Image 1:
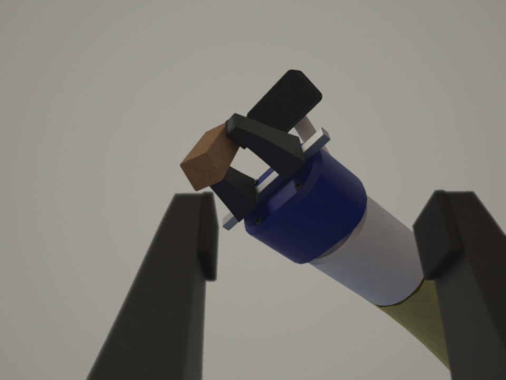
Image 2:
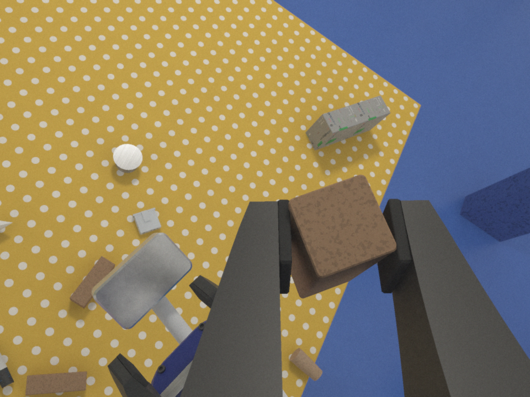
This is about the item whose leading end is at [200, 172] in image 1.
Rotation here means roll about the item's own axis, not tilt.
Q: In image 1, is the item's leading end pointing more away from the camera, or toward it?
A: toward

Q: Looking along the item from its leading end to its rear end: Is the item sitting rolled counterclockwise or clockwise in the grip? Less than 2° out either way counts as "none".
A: clockwise
